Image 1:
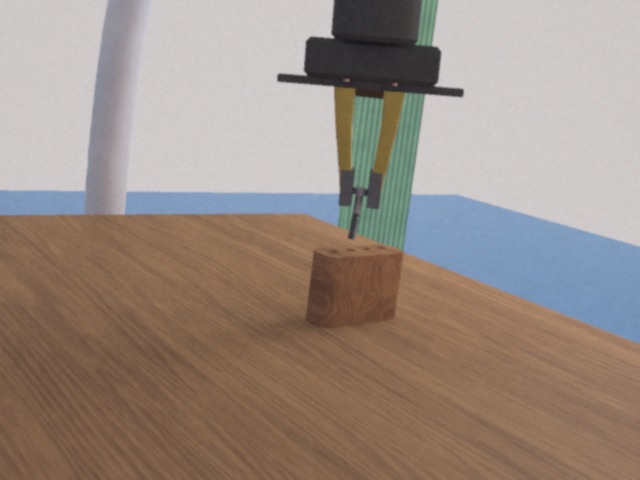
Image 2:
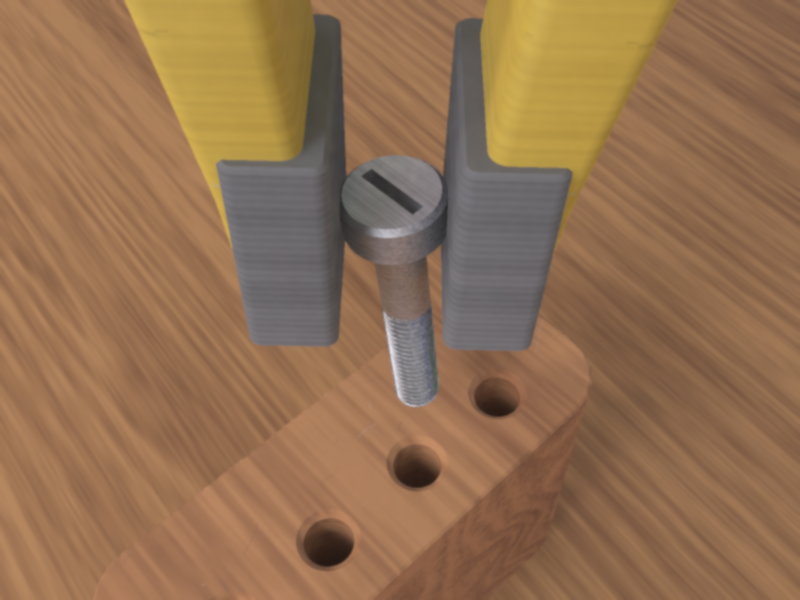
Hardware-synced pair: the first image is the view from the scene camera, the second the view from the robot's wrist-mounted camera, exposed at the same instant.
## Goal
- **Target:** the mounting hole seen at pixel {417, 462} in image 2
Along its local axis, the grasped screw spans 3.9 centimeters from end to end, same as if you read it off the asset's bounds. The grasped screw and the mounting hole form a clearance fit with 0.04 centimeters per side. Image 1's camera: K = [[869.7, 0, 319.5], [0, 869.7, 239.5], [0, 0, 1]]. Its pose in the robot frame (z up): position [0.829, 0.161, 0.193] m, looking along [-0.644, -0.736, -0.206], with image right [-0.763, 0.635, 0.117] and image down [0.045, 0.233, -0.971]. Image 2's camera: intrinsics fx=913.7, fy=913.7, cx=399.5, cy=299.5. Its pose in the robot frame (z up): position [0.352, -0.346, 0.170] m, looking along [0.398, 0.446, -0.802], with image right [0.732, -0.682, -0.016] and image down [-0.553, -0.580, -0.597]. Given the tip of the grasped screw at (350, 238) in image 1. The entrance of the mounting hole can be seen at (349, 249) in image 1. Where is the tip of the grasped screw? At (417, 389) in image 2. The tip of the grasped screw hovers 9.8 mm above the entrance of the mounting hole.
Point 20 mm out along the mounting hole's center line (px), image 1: (352, 223)
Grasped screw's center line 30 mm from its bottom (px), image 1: (358, 199)
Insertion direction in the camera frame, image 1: [-0.12, 0.97, 0.21]
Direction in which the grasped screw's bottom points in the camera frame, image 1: [-0.18, 0.96, 0.21]
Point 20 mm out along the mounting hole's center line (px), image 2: (417, 388)
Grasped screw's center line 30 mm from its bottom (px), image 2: (398, 246)
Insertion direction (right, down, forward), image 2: [0.02, 0.60, 0.80]
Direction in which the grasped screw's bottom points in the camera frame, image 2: [0.08, 0.60, 0.80]
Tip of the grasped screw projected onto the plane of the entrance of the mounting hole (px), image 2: (417, 424)
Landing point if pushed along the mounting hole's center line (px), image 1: (349, 251)
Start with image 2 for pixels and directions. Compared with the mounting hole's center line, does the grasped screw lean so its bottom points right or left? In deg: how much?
Right, 4°
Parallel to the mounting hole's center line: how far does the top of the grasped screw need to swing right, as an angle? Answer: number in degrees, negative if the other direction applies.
4
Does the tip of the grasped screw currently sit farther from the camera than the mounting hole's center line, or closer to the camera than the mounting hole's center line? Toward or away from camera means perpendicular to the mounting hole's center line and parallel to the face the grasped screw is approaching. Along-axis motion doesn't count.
Farther
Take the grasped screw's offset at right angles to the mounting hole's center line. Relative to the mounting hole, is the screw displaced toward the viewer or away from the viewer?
Away from the viewer
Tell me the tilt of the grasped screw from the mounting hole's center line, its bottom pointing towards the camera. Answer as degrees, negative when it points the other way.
0
